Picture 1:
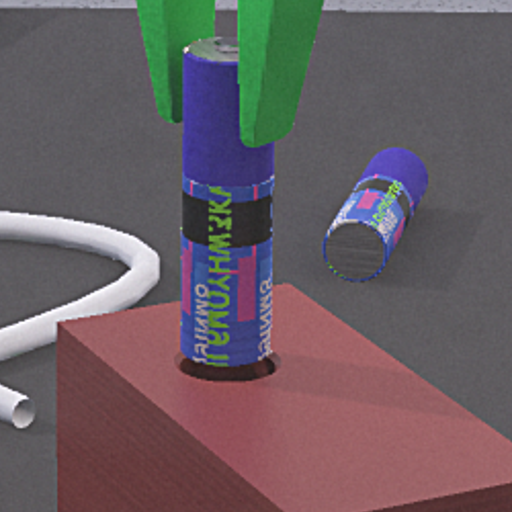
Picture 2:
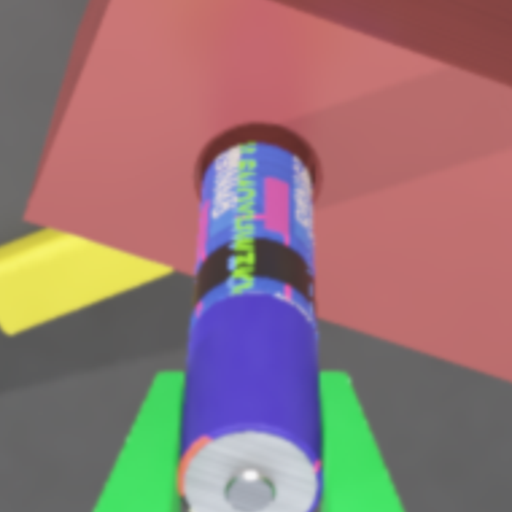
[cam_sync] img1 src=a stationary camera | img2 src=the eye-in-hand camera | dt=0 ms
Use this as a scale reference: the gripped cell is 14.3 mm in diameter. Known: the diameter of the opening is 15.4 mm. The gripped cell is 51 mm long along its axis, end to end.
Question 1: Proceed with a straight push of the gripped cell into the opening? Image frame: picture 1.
Yes. It's lined up and straight, so guide it straight in.
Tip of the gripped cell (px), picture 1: (225, 350)
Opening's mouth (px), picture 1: (227, 361)
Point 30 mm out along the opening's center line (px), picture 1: (230, 183)
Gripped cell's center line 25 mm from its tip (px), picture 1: (227, 202)
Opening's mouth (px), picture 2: (258, 177)
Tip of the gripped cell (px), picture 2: (257, 189)
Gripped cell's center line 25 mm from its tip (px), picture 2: (254, 315)
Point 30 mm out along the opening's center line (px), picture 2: (254, 329)
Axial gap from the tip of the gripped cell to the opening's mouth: 2 mm
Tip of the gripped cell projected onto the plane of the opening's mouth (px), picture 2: (257, 181)
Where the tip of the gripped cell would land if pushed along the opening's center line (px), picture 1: (225, 362)
